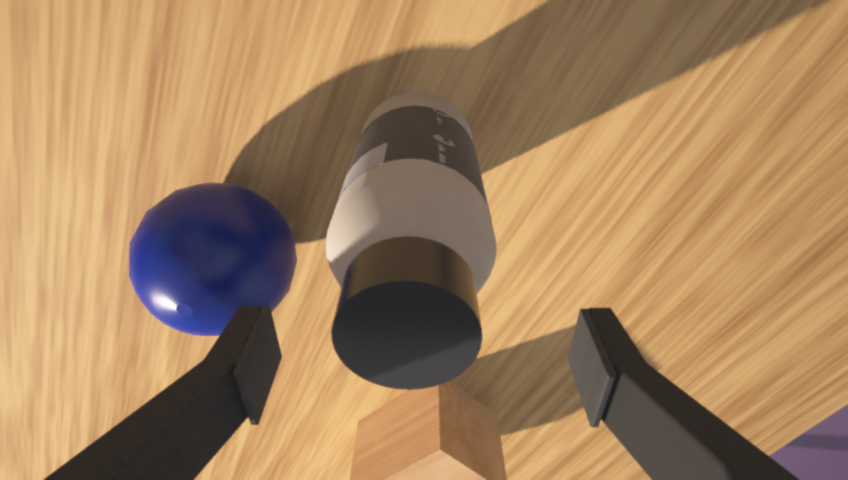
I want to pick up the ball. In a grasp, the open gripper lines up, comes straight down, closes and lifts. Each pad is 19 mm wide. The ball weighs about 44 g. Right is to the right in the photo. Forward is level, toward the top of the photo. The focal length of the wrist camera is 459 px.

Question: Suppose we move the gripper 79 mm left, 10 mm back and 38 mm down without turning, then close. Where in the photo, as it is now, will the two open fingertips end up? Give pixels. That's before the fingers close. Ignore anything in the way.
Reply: (86, 273) and (311, 274)

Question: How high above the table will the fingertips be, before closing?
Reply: 26 mm

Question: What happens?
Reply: It's held firmly, and lifts cleanly.

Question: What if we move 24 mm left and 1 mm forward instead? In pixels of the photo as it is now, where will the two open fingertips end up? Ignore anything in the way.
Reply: (185, 329) and (481, 331)

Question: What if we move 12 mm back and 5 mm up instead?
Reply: (279, 375) and (570, 377)

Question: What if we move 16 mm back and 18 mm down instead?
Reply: (299, 329) and (547, 330)

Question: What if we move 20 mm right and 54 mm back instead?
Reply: (364, 451) and (603, 453)

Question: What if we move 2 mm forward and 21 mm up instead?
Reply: (249, 392) and (599, 395)

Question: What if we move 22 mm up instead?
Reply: (250, 400) and (598, 402)
